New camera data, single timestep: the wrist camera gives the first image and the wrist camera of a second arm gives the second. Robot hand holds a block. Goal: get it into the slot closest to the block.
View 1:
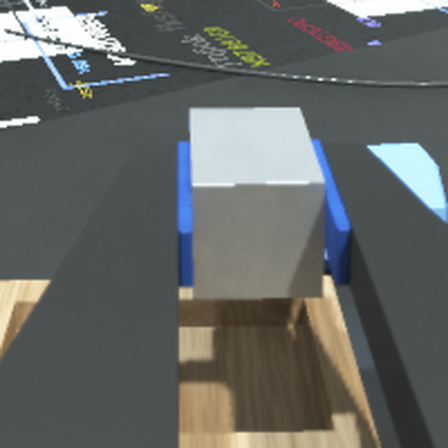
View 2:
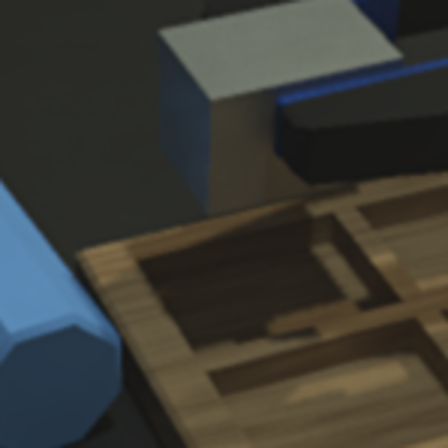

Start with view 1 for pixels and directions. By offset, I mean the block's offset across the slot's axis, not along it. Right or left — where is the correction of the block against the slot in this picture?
Left

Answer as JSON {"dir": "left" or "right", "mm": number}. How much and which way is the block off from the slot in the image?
{"dir": "right", "mm": 1.5}
